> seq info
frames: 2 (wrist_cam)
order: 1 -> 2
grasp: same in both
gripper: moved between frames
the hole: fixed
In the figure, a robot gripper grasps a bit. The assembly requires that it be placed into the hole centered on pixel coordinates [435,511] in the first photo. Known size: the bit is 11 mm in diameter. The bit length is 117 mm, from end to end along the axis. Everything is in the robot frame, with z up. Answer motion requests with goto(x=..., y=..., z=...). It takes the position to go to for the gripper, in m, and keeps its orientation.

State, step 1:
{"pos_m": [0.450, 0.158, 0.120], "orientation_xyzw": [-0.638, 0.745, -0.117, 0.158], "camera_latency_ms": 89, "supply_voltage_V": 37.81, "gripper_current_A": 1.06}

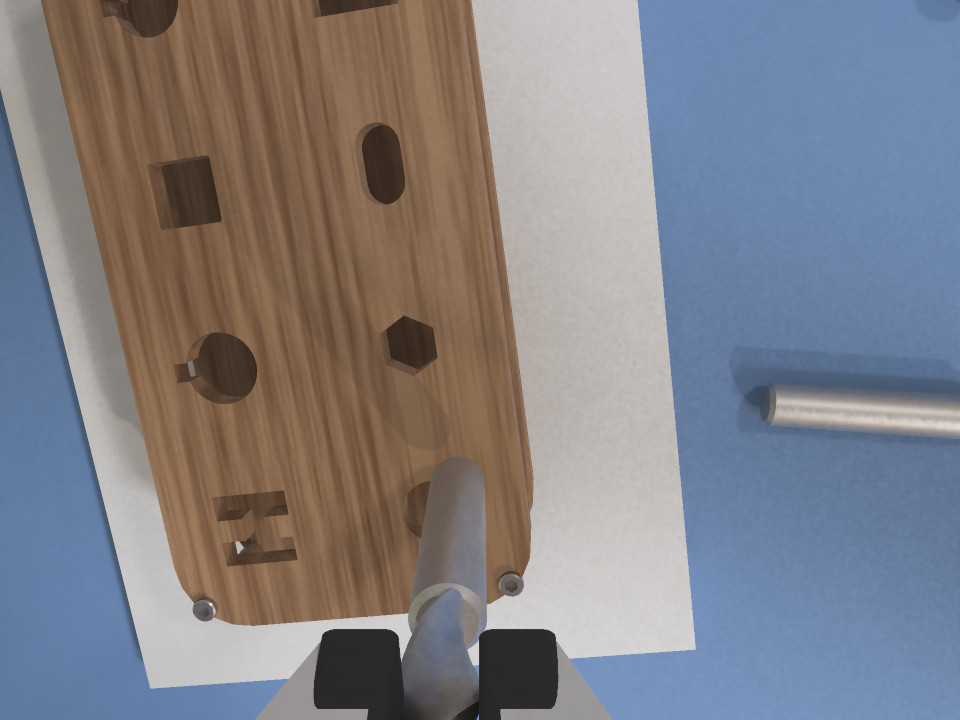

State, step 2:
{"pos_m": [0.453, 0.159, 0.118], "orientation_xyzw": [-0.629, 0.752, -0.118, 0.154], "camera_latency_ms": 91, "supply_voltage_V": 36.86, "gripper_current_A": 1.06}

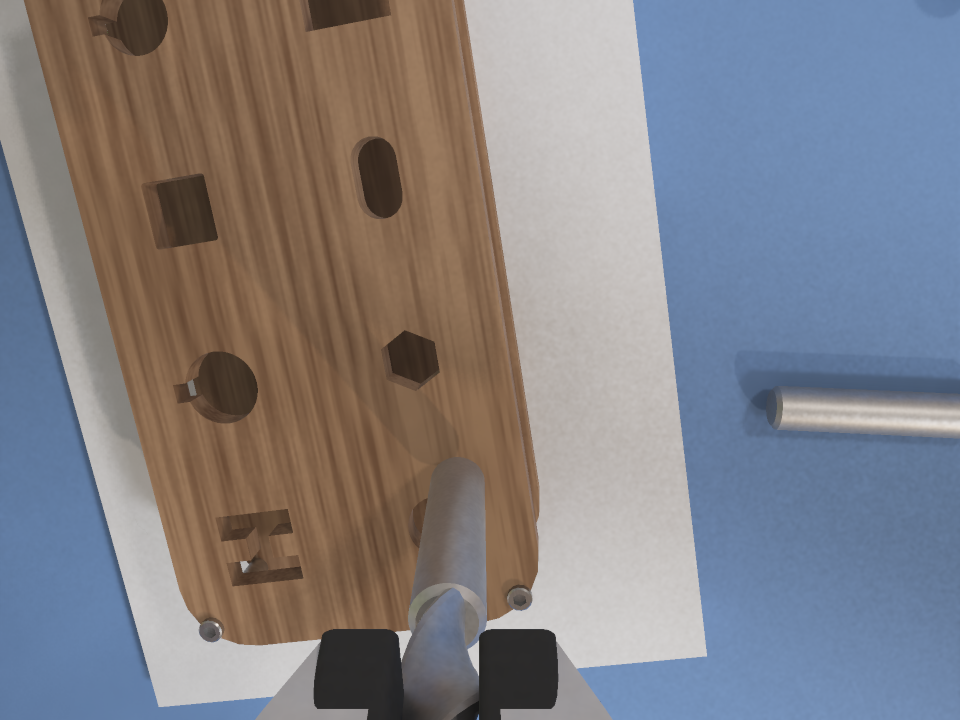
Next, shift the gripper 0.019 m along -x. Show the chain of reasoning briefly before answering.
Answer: Now at [0.453, 0.159, 0.118]
Move by [-0.019, 0.000, 0.000]
x: 0.453 - 0.019 = 0.434
y: 0.159 + 0.000 = 0.159
z: 0.118 + 0.000 = 0.118
Final answer: goto(x=0.434, y=0.159, z=0.118)
